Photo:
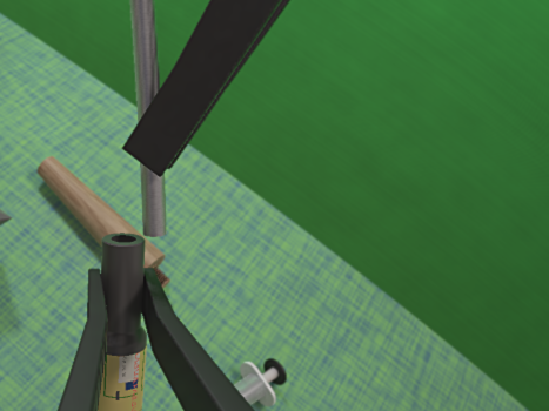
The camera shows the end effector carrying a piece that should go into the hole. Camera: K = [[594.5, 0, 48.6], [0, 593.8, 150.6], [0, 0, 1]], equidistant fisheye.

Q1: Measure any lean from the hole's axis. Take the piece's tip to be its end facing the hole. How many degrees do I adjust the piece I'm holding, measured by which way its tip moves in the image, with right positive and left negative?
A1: -4°

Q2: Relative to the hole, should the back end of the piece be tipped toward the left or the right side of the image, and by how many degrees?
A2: Toward the right side, 4 degrees

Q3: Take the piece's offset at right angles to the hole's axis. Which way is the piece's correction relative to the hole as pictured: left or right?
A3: Left

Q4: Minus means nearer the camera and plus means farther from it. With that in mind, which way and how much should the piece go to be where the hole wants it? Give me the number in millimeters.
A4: +2.1 mm

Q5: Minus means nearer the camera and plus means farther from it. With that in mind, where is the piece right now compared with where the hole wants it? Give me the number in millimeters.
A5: -2.1 mm

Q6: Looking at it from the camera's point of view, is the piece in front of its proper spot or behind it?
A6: front
